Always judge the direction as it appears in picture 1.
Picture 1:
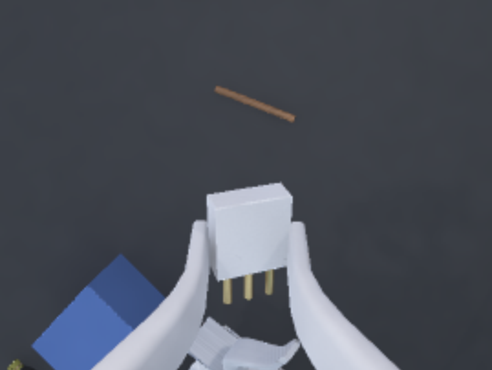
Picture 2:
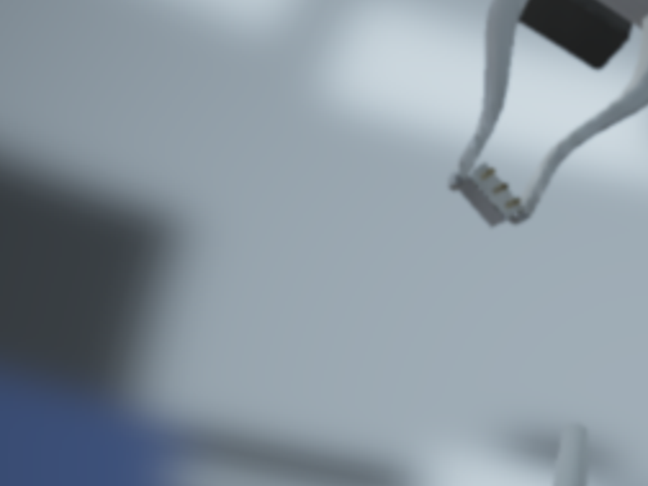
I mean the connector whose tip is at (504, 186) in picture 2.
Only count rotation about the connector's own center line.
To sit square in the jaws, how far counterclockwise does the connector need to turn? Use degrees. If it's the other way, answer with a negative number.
-20

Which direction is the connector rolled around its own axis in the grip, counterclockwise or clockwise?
Counterclockwise
